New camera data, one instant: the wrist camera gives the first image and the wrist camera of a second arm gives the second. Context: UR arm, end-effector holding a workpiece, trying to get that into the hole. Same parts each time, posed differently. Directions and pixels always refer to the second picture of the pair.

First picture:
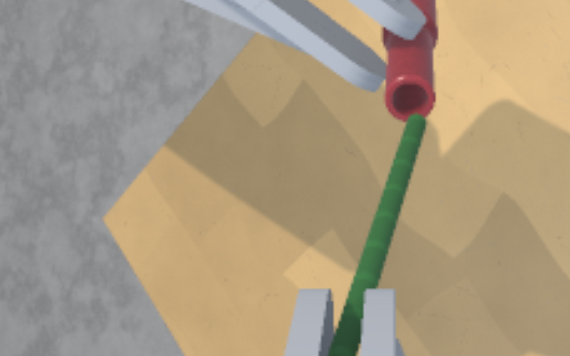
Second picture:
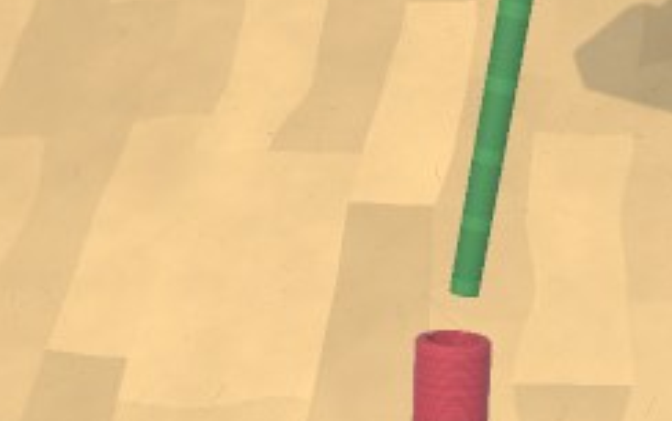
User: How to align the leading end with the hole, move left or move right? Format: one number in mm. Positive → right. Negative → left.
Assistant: -1.2

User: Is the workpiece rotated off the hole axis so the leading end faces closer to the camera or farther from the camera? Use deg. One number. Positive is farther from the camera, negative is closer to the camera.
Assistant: 6

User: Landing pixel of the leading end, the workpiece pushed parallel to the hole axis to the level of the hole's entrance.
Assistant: (462, 334)

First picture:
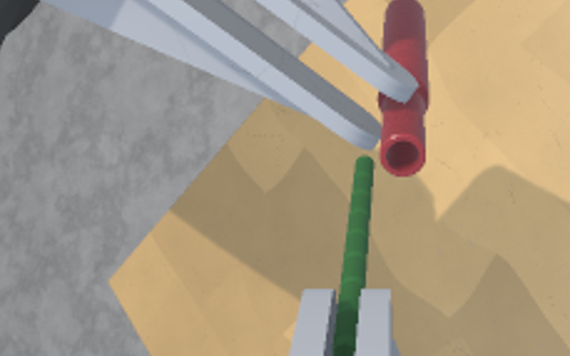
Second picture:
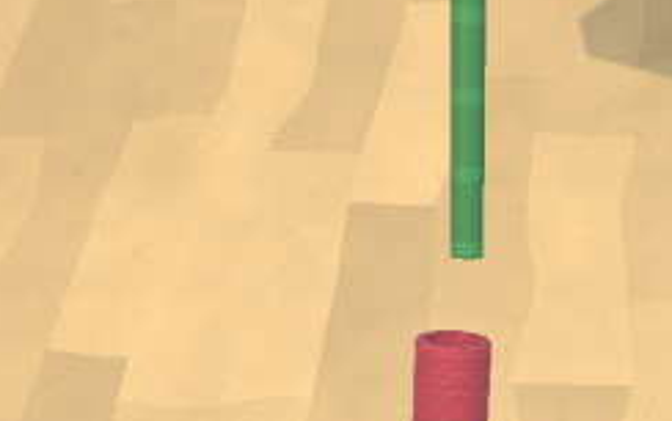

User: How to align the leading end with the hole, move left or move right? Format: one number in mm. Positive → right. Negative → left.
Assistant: -1.3

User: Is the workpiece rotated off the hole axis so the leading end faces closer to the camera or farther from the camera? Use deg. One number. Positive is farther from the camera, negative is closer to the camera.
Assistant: 1

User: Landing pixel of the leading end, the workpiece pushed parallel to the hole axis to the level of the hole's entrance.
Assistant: (462, 355)

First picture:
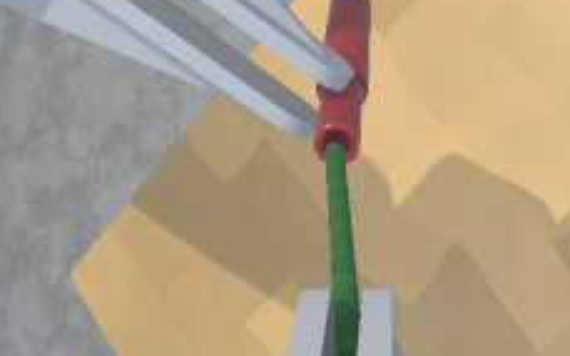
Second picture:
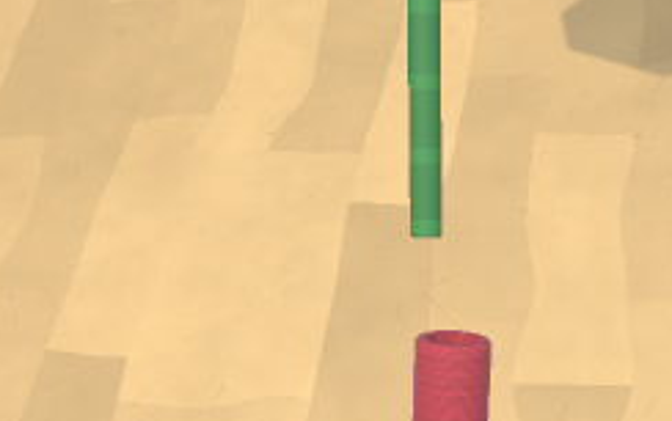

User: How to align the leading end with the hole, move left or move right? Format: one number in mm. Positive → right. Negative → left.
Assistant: 4.0

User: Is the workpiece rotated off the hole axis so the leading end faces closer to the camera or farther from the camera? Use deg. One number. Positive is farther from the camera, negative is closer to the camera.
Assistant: -4

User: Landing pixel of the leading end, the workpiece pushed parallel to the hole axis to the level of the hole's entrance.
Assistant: (423, 341)

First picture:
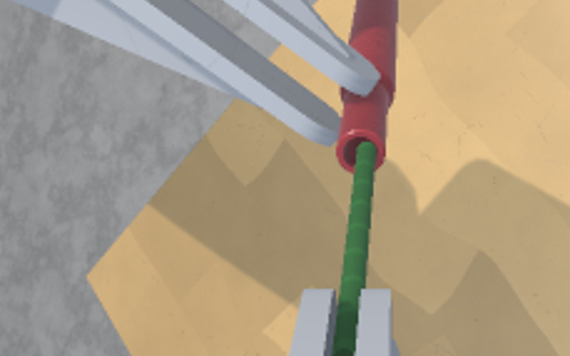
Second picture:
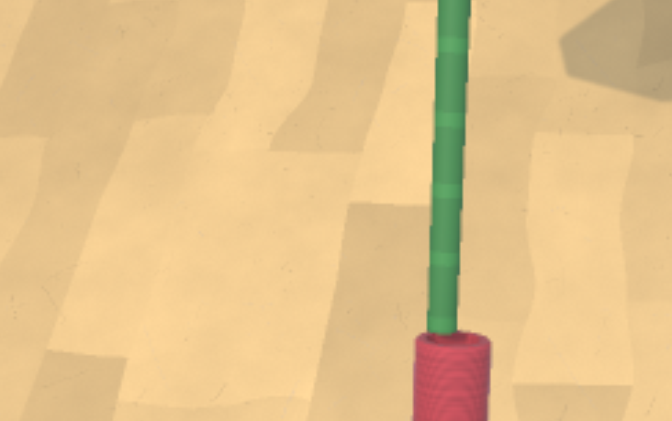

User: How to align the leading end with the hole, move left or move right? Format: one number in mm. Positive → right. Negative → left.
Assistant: 1.6

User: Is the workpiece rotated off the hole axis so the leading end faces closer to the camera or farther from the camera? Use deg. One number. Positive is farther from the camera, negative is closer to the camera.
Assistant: 0

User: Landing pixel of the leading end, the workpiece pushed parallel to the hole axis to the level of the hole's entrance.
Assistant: (441, 337)
